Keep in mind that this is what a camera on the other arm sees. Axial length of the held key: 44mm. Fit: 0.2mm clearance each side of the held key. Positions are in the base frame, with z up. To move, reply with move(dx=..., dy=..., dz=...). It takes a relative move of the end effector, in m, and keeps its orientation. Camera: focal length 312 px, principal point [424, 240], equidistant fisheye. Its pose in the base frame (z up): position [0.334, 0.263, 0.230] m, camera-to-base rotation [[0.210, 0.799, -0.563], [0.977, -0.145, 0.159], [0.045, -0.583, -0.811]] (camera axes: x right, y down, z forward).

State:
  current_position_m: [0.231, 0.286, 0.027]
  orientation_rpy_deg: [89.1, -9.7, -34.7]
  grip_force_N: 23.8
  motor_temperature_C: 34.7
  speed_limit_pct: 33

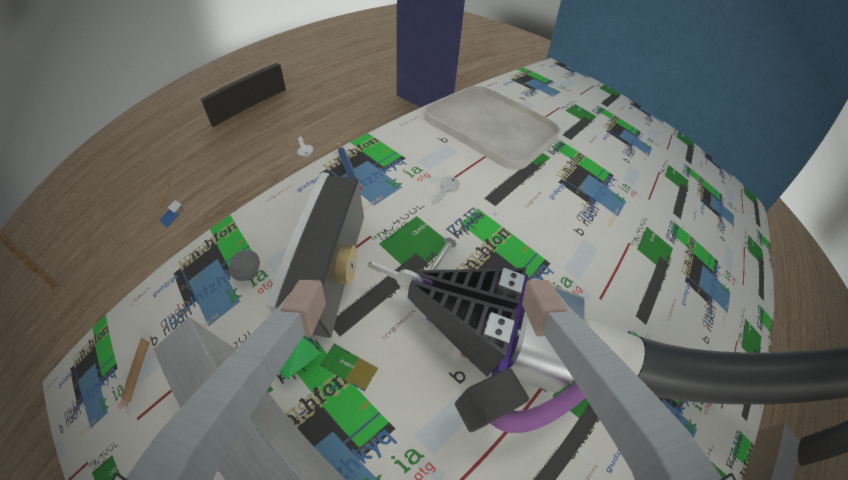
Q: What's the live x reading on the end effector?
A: 0.231 m
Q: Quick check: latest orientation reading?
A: [89.1, -9.7, -34.7]
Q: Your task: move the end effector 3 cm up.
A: move(dx=0.000, dy=0.000, dz=0.030)
